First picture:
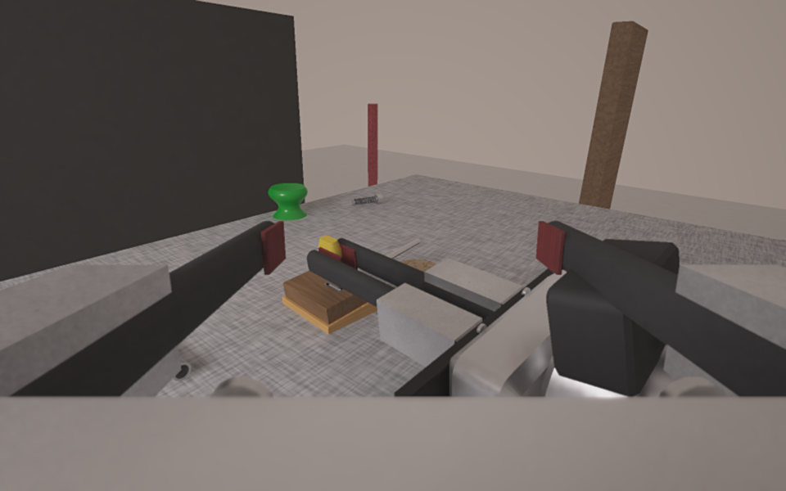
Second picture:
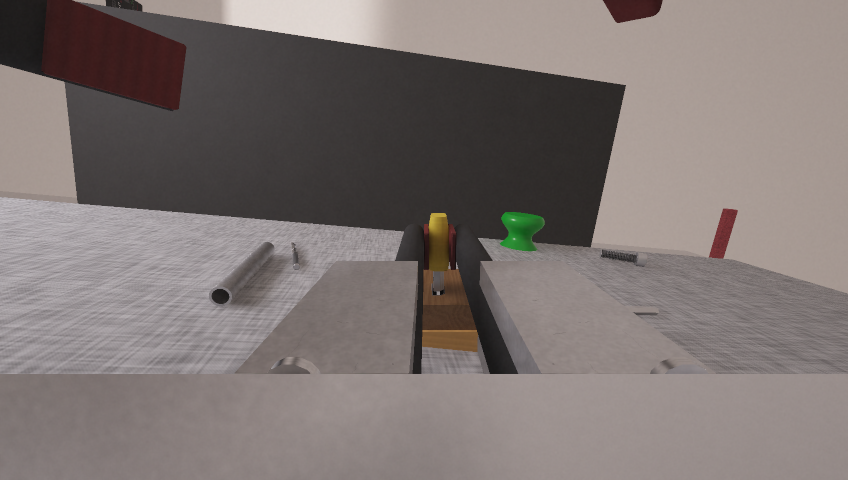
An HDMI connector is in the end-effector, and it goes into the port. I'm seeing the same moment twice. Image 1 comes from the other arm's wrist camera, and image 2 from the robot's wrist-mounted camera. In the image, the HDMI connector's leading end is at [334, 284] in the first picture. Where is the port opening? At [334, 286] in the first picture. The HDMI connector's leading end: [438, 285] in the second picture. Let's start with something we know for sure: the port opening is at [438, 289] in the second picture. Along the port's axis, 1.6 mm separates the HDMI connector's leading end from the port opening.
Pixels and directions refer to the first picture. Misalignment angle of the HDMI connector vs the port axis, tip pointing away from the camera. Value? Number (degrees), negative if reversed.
-0.1
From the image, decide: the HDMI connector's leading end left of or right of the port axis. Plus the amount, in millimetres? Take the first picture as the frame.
0 mm
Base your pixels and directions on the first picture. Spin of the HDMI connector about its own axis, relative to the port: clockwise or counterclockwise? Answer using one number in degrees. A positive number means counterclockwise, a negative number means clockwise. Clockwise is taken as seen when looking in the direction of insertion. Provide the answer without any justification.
0.0
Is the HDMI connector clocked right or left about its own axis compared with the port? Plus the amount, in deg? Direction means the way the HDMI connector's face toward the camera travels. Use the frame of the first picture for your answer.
0.0°
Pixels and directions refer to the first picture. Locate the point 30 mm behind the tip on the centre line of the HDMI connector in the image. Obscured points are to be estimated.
[328, 241]
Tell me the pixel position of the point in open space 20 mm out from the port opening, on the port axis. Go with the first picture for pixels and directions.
[331, 258]
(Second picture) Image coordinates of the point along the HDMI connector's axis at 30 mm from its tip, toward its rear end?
[438, 218]
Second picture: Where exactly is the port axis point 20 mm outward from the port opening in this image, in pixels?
[438, 245]
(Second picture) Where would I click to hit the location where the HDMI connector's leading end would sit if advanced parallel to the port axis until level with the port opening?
[438, 289]
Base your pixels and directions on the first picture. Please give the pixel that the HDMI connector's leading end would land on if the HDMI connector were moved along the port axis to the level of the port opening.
[335, 286]
